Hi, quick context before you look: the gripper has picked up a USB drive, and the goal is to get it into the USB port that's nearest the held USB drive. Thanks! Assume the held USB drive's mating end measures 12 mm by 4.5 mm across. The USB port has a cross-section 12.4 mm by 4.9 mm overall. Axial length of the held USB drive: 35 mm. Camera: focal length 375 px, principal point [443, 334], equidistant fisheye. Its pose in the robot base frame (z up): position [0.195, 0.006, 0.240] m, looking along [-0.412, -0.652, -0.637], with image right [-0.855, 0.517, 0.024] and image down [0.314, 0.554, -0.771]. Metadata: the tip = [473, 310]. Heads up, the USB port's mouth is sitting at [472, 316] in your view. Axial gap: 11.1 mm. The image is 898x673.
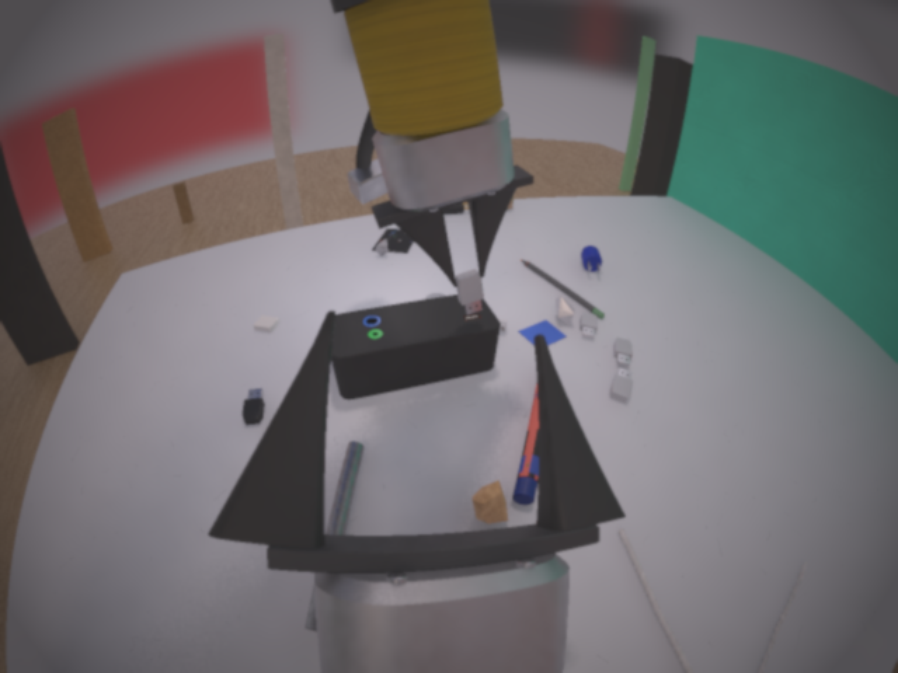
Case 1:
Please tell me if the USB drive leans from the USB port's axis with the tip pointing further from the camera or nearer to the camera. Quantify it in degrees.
9 degrees further

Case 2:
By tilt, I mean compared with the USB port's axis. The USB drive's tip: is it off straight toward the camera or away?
Away, by 9°.

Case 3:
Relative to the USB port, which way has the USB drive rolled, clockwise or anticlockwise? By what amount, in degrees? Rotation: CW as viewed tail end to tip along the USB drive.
Hard to tell from this view: probably between 27 degrees clockwise and 9 degrees anticlockwise. A closer look or another angle would help.

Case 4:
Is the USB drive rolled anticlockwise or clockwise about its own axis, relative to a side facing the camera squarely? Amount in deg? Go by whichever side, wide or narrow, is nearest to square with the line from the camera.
Hard to tell from this view: somewhere between 5 degrees clockwise and 31 degrees anticlockwise. I'd look again from closer, or from another side.

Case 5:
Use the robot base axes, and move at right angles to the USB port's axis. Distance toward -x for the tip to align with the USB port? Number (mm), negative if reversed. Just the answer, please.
4

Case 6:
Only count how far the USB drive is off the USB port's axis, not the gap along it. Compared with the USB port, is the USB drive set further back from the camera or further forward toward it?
Further forward

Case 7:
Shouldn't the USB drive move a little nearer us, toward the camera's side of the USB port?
No

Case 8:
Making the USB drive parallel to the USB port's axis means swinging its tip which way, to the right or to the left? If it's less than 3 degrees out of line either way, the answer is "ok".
left

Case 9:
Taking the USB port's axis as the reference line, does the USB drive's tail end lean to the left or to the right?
left

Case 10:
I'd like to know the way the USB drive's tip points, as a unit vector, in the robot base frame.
[-0.23, -0.01, -0.97]

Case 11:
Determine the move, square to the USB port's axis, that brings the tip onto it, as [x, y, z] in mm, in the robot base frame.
[-3.9, -5.8, 0.0]

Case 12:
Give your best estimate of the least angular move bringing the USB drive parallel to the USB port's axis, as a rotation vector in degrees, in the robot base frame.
[1, -13, 0]

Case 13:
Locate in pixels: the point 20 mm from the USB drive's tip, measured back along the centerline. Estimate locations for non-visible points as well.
[470, 290]

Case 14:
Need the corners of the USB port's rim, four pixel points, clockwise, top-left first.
[463, 316], [478, 313], [480, 317], [465, 320]

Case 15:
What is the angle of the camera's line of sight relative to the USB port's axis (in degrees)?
53

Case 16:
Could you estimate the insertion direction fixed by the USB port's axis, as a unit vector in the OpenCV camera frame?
[-0.02, 0.77, 0.64]

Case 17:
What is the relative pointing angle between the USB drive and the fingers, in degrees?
0

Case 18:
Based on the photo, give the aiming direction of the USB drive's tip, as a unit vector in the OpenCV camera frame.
[0.17, 0.67, 0.72]

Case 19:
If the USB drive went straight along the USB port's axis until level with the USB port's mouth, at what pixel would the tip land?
[472, 322]

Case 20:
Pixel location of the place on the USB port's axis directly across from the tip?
[473, 305]

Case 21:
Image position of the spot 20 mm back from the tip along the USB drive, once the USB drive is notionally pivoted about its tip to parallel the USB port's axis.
[475, 288]
